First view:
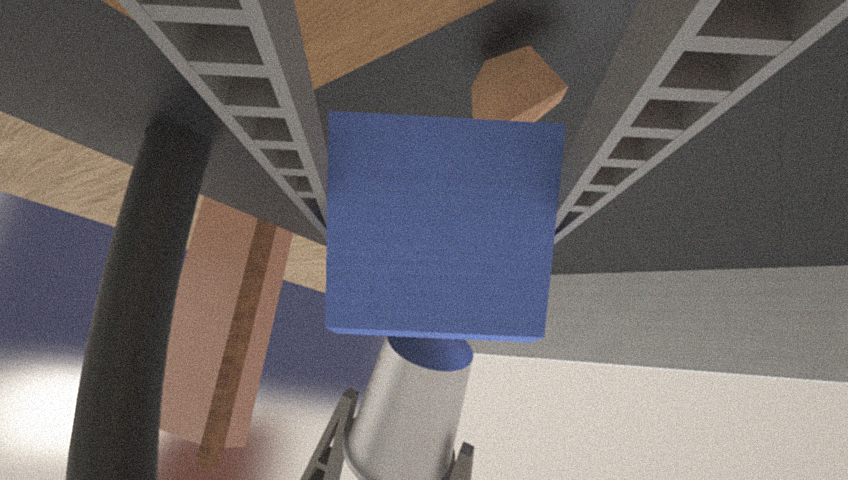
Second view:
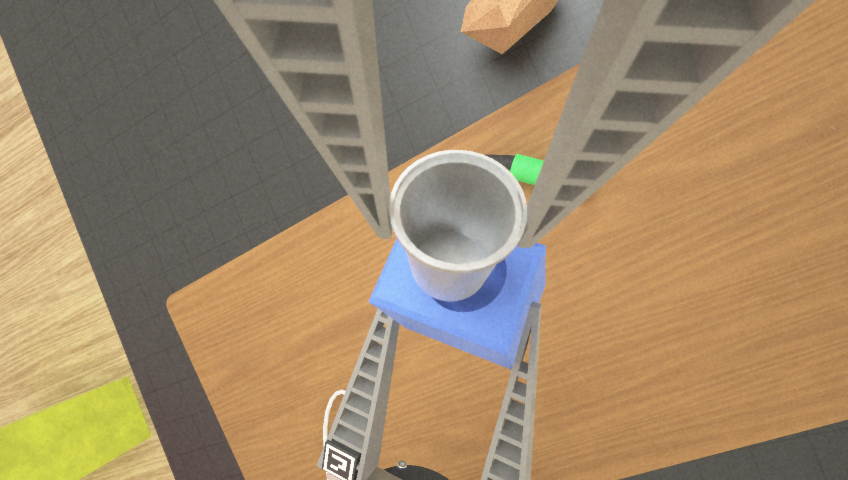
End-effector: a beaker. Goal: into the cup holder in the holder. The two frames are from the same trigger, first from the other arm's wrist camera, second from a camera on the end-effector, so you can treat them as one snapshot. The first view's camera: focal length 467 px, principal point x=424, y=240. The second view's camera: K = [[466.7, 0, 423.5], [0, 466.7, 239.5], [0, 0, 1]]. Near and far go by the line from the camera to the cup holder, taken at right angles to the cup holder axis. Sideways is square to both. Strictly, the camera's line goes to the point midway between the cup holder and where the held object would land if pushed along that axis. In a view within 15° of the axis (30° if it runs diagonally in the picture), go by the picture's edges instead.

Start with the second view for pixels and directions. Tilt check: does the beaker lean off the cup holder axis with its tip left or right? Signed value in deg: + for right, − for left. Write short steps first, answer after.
Tip at x=449, y=264
30 mm back along its center line: x=456, y=220
If it were straight, that would be at x=428, y=228
The difference has a component of 28.1 px right
At about 3.85 px/mm, that's 28.1 / 3.85 = 7.3 mm
Its rear end leans asin(7.3 / 30) = 14° that way, so its tip points left
So: -14
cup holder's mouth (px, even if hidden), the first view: x=420, y=312
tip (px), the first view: x=430, y=343
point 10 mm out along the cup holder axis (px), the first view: x=418, y=346
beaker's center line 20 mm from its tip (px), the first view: x=413, y=402
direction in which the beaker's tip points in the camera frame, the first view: [0.25, -0.92, -0.31]
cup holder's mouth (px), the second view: x=464, y=271
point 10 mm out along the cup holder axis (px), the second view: x=459, y=261
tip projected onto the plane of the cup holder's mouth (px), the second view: x=454, y=272
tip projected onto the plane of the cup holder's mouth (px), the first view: x=432, y=314
